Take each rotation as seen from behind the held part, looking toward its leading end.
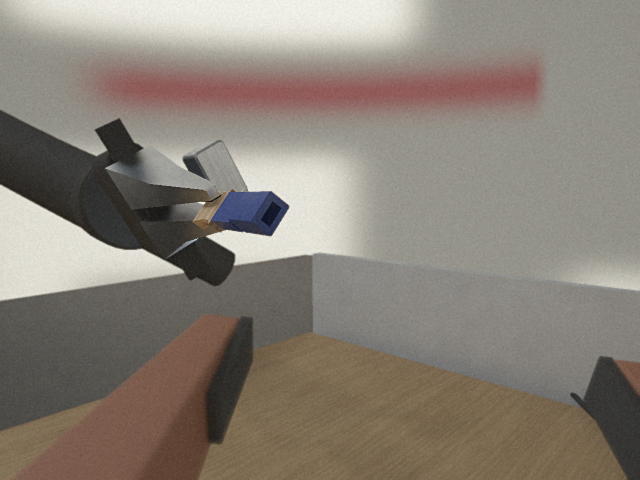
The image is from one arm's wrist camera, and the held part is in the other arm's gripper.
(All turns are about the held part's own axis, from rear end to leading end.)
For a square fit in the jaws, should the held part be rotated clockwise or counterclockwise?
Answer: Counterclockwise

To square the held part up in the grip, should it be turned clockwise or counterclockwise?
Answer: Counterclockwise

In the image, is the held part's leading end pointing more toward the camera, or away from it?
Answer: Toward
